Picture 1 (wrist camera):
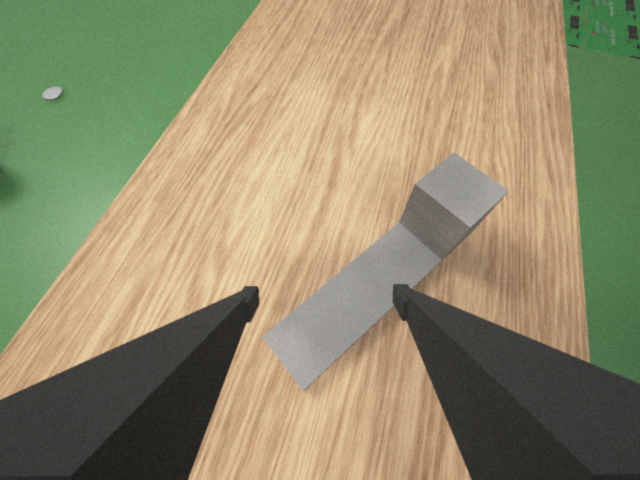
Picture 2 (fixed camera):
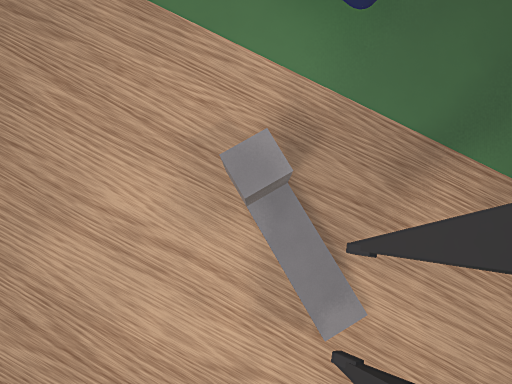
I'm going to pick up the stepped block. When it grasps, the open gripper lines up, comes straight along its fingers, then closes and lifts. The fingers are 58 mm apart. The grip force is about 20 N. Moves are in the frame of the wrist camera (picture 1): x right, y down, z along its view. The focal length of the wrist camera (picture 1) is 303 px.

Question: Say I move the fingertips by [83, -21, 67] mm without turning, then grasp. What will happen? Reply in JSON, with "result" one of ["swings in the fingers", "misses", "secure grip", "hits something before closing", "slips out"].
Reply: {"result": "slips out"}

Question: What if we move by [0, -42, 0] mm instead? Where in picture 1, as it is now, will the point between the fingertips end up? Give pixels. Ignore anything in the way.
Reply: [325, 197]

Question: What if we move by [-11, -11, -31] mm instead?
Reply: [295, 278]

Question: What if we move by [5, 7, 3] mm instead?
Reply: [335, 308]

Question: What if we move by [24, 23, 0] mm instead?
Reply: [379, 346]

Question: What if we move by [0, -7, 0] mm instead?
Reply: [325, 277]

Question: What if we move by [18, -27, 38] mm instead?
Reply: [356, 234]

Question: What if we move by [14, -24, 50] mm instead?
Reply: [348, 239]
